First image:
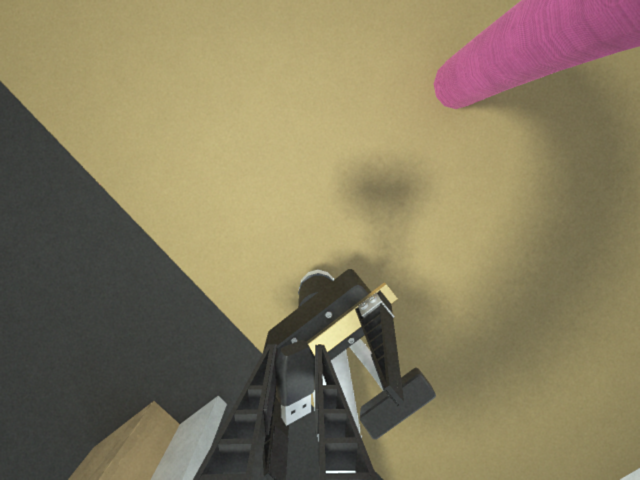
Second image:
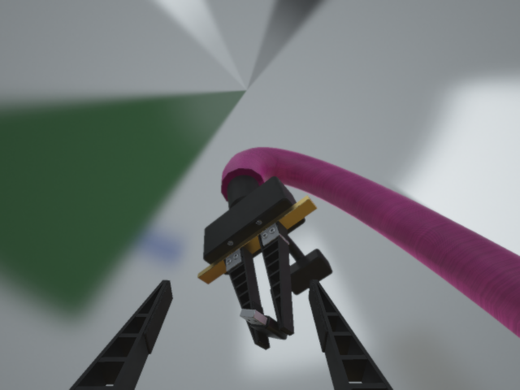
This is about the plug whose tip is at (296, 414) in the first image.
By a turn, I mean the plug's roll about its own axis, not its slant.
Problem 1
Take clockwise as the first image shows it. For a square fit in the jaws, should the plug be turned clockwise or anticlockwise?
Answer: clockwise
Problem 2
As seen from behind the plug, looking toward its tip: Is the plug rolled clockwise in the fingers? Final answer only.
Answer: no
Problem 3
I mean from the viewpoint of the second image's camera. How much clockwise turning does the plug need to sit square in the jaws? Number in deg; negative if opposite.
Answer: -32
